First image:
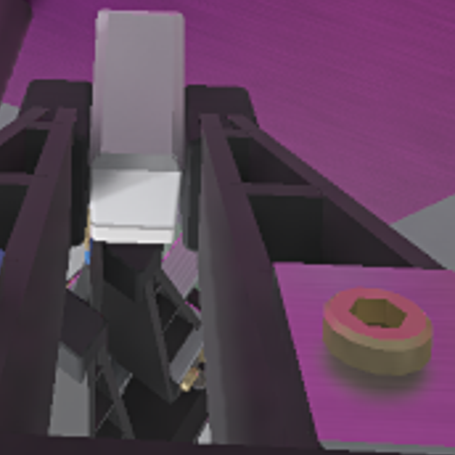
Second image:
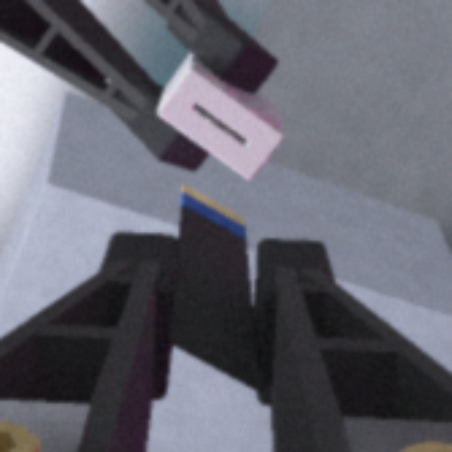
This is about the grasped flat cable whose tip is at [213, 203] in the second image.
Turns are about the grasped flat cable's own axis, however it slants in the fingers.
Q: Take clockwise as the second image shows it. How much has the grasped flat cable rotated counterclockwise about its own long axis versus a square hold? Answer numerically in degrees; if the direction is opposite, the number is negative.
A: -28
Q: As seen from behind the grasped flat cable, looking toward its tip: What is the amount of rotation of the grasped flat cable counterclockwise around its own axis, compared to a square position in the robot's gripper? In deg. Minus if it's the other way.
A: -28
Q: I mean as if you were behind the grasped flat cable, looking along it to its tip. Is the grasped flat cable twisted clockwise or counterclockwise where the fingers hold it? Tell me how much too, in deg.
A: clockwise, 28°
